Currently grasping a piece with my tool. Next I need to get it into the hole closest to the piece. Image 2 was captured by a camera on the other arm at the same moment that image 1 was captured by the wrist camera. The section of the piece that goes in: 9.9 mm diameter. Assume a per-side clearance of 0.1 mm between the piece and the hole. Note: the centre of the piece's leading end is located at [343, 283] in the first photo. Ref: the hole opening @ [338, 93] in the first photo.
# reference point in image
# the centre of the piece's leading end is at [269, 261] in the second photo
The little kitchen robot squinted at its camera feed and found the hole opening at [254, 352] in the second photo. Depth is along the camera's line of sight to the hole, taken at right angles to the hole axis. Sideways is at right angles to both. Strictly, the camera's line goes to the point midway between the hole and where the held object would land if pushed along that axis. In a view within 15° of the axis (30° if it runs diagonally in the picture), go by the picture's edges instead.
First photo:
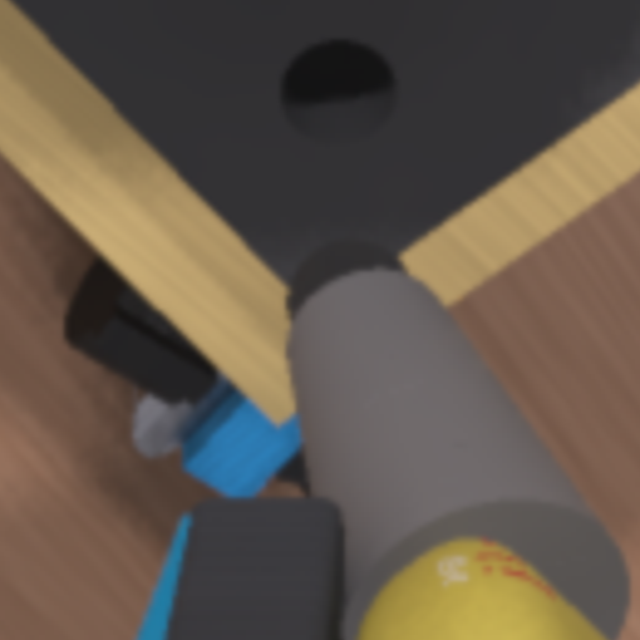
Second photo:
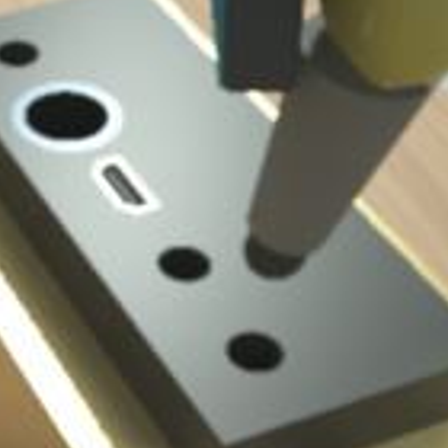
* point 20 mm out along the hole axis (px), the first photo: [357, 203]
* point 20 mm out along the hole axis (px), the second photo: [276, 269]
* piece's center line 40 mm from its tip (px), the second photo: [366, 62]
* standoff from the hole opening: 25.2 mm
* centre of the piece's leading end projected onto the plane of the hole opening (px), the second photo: [242, 367]
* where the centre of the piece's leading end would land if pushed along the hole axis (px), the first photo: [321, 138]
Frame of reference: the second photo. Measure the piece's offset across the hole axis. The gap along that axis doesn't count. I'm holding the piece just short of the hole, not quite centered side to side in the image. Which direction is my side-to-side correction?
Rightward.
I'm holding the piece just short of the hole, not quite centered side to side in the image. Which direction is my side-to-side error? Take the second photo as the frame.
Leftward.
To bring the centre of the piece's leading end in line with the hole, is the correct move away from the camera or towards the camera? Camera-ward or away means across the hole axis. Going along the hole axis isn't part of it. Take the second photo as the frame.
away
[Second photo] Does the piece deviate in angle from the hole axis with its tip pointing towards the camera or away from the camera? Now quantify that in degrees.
away, 2°
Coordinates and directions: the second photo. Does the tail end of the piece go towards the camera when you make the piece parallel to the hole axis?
no
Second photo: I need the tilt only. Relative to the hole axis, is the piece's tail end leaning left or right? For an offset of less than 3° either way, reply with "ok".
right
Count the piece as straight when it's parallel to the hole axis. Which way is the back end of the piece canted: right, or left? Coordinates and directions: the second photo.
It's canted right.
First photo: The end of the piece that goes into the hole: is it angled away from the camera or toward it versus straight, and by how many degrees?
Toward the camera, 3°
